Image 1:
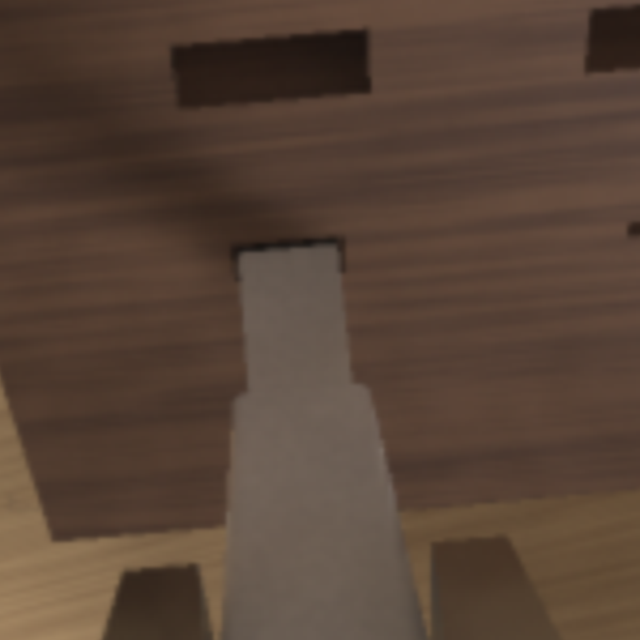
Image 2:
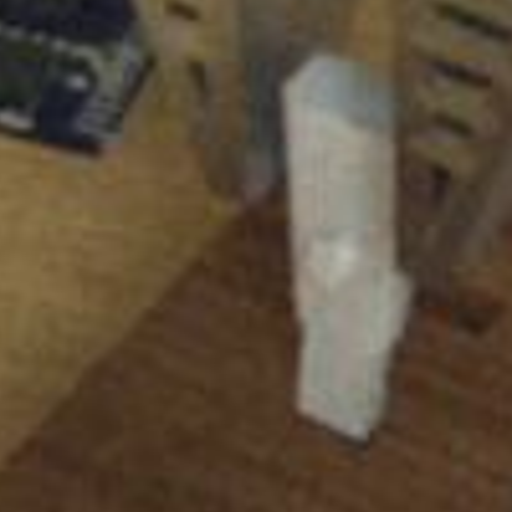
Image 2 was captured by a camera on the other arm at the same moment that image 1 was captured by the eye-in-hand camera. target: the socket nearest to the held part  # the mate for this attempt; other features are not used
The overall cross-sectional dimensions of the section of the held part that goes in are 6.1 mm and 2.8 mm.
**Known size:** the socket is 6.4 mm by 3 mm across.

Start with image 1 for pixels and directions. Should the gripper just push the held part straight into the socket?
Yes. It's lined up and straight, so push it straight in.
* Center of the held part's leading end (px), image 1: (288, 261)
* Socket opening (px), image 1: (288, 259)
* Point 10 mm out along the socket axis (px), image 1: (300, 393)
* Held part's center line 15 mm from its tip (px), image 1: (307, 466)
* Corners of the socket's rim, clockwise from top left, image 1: (236, 249), (338, 240), (340, 269), (239, 278)
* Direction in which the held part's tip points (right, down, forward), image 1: [-0.09, -0.85, 0.52]
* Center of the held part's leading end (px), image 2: (338, 416)
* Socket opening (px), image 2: (338, 417)
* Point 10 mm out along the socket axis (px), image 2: (347, 331)
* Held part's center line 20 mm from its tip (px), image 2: (356, 238)
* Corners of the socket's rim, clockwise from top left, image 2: (314, 390), (381, 422), (363, 444), (295, 412)
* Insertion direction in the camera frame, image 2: [-0.03, 0.71, 0.70]
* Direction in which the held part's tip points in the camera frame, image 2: [-0.03, 0.71, 0.70]
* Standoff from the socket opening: 0.2 mm
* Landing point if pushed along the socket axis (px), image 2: (338, 417)
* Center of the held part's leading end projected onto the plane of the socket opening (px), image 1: (288, 259)
